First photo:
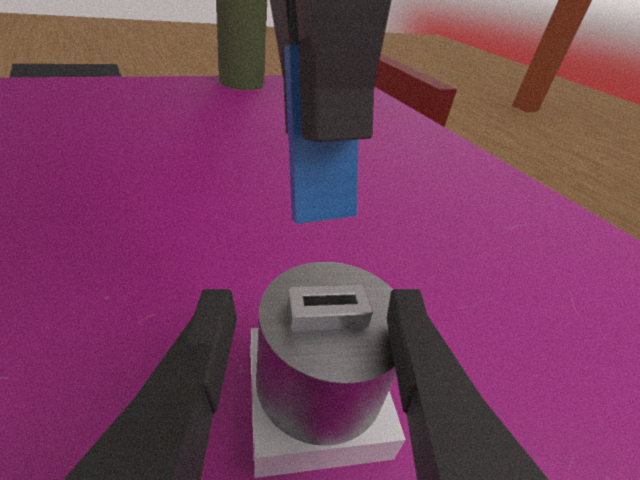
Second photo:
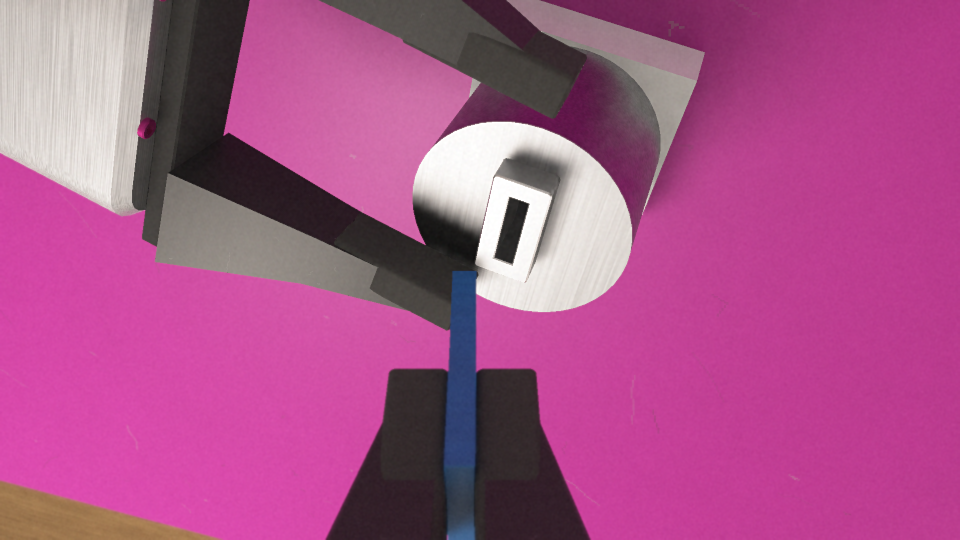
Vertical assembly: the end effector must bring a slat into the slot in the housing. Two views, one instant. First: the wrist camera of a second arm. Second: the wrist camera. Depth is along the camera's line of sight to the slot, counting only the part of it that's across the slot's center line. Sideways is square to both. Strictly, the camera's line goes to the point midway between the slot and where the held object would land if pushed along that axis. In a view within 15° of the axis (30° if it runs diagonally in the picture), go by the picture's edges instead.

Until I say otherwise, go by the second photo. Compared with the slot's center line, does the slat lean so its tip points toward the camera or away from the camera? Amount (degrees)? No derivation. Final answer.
8° away

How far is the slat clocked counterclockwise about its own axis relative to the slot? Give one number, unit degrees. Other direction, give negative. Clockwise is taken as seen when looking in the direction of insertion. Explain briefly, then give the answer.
Across its tip, its midline runs from [453, 307] to [476, 307]
Matched to the slot, that would run from [453, 306] to [476, 309]
So it's rolled about 11° counterclockwise
Final answer: 11

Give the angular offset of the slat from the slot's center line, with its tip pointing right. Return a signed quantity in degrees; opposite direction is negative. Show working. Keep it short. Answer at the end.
Tip at [465, 307]
30 mm back along its center line: [462, 428]
If it were straight, that would be at [404, 423]
The difference has a component of 53.5 px right
At about 6.04 px/mm, that's 53.5 / 6.04 = 8.9 mm
Its rear end leans asin(8.9 / 30) = 17° that way, so its tip points left
Final answer: -17

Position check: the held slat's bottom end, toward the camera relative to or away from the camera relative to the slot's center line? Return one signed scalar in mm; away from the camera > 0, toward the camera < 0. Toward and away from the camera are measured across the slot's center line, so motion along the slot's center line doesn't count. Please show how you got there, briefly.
The second photo: tip at [465, 307], slot at [510, 232]
The first photo: tip at [324, 218], slot at [330, 299]
Let g be the gap along the axis, d the offset away from the second photo's camera, and s the offset to the right in the second photo
s ≈ -1.1 mm
In the second photo it looks 17.2 mm out along the axis: 0.64 g + 0.76 d = 17.2
In the first photo it looks -6.6 mm across the axis (right is positive): 0.99 d - 0.17 s = -6.6
Solving: g = 35.0 mm, d = -6.9 mm
Final answer: -6.9

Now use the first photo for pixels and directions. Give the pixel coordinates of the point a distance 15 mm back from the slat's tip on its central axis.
[324, 166]

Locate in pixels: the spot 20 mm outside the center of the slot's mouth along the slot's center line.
[339, 256]

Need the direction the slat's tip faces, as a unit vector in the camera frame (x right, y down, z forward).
[0.01, 0.93, 0.36]

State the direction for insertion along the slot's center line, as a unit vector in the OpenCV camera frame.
[-0.13, 0.78, 0.61]

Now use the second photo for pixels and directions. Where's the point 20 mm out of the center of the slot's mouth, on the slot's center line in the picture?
[482, 285]

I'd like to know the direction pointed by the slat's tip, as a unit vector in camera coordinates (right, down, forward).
[0.00, -0.62, 0.78]

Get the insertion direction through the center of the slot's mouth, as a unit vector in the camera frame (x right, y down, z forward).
[0.33, -0.61, 0.72]

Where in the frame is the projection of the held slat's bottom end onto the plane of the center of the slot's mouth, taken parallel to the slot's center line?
[516, 209]

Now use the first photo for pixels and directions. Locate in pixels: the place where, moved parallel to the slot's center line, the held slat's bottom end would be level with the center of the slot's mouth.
[311, 299]
